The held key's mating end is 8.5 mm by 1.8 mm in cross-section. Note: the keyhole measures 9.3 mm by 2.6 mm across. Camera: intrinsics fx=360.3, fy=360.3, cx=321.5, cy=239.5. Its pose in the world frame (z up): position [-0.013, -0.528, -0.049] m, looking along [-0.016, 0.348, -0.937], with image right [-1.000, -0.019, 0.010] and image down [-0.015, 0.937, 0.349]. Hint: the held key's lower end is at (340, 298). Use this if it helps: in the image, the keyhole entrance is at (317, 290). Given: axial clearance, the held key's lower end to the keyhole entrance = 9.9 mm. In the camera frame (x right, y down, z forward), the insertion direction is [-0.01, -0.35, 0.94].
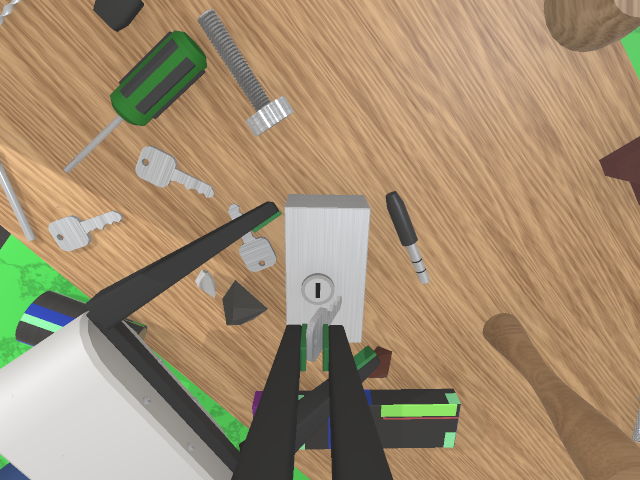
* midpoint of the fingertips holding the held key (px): (314, 334)
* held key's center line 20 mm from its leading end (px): (328, 317)
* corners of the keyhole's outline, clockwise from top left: (315, 282), (320, 282), (320, 297), (315, 297)
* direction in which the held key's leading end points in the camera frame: [0.34, -0.30, 0.89]
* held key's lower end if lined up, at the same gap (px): (317, 299)
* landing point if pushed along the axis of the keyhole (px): (339, 289)

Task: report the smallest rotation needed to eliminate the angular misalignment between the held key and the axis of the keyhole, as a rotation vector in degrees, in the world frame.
[-1, -20, 0]

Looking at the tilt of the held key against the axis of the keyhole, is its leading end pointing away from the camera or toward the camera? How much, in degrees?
3° away

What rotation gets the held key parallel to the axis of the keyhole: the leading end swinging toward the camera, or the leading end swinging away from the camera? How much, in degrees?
3° toward

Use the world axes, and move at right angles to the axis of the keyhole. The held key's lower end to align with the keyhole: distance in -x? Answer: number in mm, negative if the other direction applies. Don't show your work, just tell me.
-11.9

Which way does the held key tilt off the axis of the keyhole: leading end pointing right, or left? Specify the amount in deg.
20° right

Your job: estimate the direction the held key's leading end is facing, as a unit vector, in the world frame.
[-0.35, 0.02, -0.94]
